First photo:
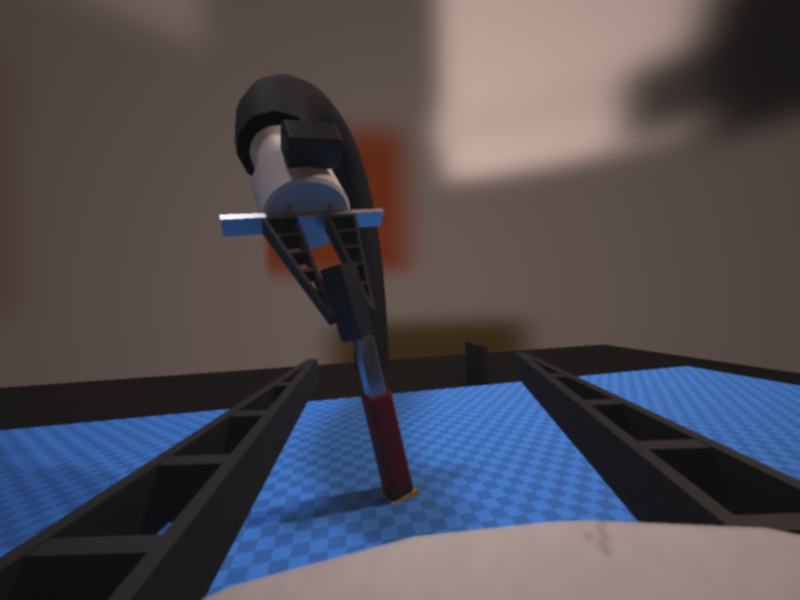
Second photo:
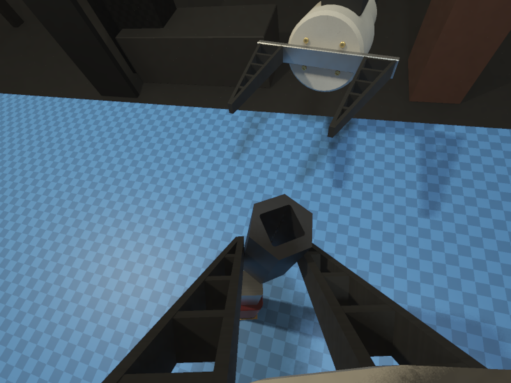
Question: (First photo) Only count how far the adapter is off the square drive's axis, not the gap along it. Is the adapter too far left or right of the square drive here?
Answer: left
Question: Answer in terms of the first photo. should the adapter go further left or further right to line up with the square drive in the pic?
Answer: further right
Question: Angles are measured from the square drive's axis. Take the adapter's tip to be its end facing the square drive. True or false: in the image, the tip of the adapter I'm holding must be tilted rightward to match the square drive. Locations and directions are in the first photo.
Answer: False
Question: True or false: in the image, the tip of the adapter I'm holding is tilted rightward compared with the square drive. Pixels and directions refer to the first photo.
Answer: True
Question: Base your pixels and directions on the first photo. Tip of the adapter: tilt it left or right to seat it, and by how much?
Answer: Left by 3°
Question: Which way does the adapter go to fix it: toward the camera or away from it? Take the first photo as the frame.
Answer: Away from the camera, 12.8 mm.
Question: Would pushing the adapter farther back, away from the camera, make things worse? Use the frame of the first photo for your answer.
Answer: No
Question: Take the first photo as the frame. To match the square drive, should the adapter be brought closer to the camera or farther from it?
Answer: Farther
